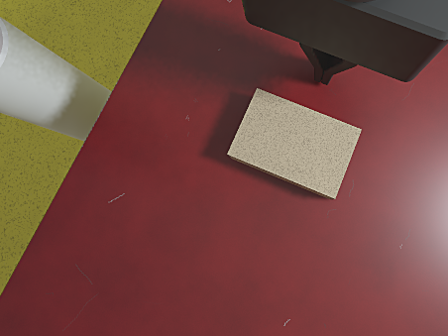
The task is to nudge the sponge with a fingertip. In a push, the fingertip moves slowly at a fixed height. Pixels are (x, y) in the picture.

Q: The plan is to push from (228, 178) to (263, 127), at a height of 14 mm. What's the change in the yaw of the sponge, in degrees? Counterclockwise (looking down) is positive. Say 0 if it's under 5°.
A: -34

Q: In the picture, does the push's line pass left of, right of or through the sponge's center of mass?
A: Left of it
